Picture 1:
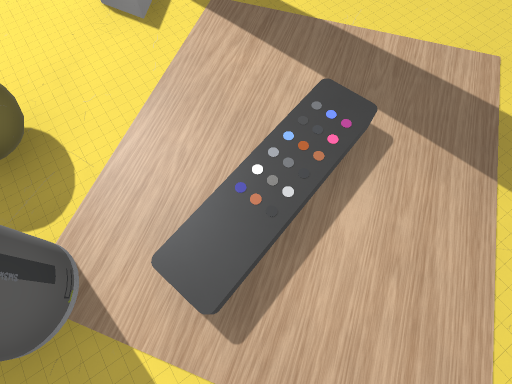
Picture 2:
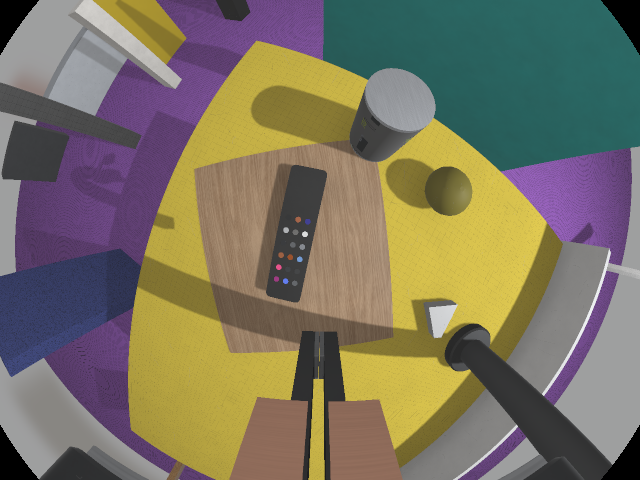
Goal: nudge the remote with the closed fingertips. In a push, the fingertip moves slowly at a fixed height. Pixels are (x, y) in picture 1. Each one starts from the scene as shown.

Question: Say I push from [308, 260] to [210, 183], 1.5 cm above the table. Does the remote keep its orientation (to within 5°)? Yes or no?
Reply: No

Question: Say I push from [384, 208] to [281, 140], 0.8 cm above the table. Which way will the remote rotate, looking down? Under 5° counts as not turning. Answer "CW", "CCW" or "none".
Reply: CCW

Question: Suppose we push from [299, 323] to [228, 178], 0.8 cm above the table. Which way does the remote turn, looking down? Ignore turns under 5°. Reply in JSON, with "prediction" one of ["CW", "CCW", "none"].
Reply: {"prediction": "CW"}

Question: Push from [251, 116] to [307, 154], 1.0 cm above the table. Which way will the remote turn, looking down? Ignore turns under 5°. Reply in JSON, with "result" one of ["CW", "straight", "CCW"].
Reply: {"result": "CW"}

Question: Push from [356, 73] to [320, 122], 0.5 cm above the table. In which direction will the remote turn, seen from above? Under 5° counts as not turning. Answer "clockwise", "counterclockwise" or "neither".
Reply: neither

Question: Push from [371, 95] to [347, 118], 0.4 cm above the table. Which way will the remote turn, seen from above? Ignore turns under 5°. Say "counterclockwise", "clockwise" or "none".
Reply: none

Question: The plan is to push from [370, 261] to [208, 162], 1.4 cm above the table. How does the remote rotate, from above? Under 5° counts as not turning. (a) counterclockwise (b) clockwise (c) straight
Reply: b

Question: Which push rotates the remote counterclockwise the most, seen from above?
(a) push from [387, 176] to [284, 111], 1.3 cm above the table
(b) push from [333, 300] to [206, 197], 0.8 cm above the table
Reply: (a)

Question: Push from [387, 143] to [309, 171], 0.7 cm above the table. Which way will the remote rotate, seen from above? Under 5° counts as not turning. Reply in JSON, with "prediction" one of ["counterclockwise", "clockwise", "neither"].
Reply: {"prediction": "counterclockwise"}

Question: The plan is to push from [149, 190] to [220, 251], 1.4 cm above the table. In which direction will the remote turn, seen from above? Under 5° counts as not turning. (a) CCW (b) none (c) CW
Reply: a

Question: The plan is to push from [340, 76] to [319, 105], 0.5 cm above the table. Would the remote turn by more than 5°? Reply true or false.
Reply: false

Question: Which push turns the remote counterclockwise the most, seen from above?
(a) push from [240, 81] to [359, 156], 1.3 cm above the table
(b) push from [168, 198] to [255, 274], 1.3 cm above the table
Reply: (b)
